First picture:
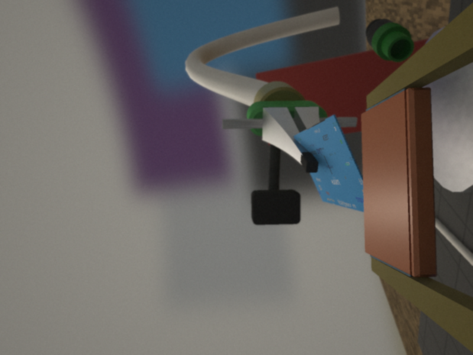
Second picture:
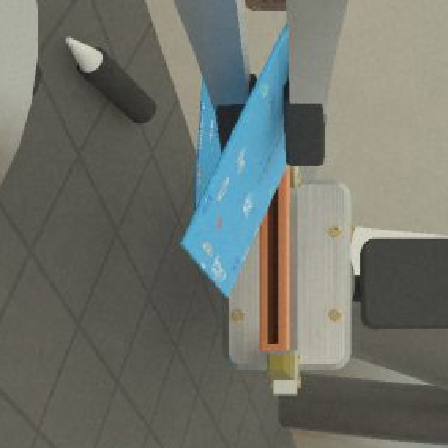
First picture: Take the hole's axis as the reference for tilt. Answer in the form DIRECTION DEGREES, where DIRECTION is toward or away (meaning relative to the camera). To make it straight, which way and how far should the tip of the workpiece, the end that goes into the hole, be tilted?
toward 2
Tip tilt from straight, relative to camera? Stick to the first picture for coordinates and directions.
2° away from the camera.
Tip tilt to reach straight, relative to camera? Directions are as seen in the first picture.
2° toward the camera.
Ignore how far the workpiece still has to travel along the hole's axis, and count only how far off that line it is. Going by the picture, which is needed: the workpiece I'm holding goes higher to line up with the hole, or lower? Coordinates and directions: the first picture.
lower
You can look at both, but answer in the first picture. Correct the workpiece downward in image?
Yes
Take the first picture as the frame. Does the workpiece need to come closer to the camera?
Yes.
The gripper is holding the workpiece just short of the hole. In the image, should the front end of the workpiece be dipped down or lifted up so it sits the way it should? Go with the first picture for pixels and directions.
up
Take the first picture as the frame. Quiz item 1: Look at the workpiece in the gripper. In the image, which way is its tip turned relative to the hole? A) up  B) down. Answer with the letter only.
B
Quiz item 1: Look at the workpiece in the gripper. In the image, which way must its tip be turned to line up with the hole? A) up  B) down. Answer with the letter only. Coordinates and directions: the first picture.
A
